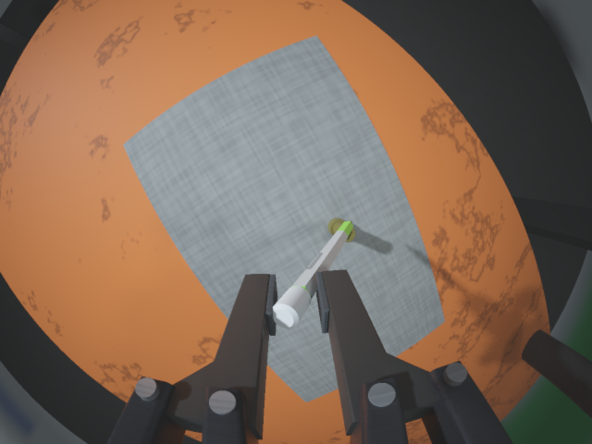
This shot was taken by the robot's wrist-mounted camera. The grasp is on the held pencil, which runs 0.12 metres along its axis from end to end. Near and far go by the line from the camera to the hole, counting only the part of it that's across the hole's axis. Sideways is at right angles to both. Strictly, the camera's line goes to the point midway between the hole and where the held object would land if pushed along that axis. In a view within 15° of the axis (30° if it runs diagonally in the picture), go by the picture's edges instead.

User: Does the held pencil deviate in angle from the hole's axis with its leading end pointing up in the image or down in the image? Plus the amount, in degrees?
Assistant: 15 degrees up
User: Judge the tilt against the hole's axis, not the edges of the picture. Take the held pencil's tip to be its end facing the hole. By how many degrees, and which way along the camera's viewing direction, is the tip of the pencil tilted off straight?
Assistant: 23° away from the camera
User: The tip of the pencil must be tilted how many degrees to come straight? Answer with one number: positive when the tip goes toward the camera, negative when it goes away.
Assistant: +23°
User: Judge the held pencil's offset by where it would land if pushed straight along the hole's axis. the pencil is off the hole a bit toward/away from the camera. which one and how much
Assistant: toward, 9 mm
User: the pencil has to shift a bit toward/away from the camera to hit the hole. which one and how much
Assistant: away, 9 mm
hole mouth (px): (348, 234)
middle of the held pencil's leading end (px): (351, 221)
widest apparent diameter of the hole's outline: 11 px
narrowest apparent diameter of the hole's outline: 10 px
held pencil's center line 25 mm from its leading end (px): (346, 229)
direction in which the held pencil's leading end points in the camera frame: [0.35, -0.20, 0.91]
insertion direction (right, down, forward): [-0.11, -0.17, 0.98]
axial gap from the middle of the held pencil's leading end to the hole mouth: 13 mm
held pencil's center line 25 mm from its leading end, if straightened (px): (364, 227)
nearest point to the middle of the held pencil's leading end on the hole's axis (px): (354, 238)
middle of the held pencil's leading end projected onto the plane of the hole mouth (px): (345, 218)
